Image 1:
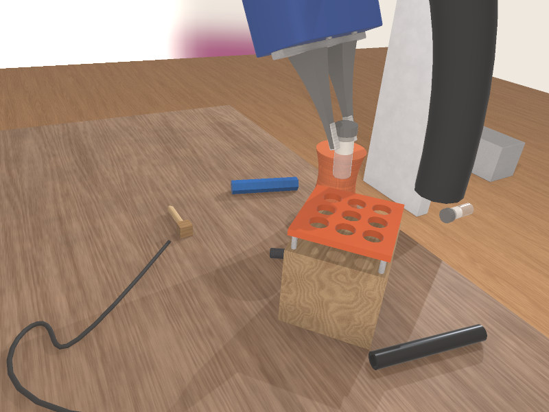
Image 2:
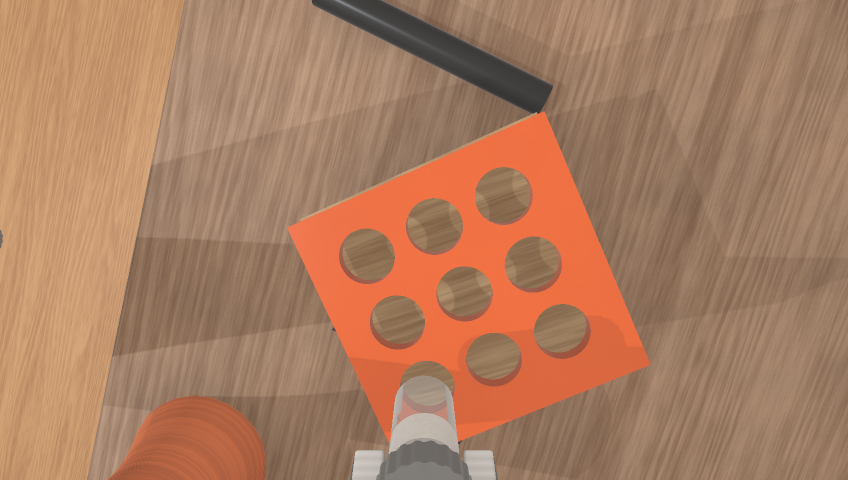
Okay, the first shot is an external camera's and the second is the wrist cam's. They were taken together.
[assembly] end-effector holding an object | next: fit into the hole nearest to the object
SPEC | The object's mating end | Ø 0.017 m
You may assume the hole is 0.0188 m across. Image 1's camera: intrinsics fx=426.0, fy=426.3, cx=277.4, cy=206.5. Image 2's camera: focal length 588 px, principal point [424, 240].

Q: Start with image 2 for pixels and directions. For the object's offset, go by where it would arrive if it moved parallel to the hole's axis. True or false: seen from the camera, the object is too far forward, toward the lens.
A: True

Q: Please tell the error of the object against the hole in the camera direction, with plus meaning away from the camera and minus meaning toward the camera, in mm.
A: -6.5 mm

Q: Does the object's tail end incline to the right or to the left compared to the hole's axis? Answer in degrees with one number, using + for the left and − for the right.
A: -3

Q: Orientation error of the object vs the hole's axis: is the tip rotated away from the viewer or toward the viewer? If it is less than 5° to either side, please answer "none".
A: none

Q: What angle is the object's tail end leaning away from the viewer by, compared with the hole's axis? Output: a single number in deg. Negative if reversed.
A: 1

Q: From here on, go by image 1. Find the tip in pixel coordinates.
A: [341, 175]

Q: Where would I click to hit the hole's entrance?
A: [332, 197]

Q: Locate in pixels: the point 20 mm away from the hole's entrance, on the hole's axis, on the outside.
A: [335, 180]

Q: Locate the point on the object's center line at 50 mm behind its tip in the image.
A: [346, 125]

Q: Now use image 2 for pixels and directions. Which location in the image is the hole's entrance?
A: [427, 387]

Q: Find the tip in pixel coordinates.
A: [423, 401]

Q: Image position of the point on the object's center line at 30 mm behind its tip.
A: [423, 455]

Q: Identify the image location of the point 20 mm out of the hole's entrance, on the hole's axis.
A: [424, 411]

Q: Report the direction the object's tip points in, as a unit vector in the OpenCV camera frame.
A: [0.00, -0.16, 0.99]

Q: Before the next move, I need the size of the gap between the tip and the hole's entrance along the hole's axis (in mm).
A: 28.1 mm

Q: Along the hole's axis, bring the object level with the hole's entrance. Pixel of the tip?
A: [428, 368]

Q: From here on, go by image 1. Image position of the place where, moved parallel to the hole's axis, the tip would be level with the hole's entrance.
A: [337, 200]

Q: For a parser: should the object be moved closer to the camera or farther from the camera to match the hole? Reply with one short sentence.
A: It should be moved farther from the camera.

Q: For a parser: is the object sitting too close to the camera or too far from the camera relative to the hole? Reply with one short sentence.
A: It is too close to the camera.

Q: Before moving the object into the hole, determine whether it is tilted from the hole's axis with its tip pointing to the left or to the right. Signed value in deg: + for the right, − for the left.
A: 3

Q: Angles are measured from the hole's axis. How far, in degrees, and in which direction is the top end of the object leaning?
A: 3° to the left

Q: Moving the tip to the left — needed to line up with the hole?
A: yes

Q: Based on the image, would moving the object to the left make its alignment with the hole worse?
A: No
